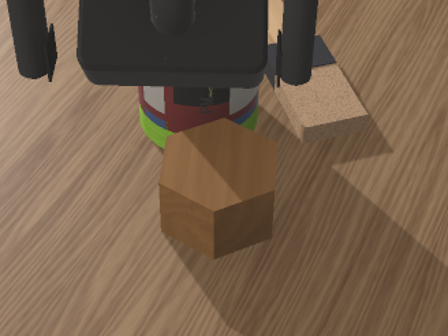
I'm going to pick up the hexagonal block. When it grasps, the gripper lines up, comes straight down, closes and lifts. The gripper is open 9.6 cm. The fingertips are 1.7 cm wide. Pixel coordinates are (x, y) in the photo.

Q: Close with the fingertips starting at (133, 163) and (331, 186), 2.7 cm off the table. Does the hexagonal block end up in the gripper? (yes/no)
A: yes
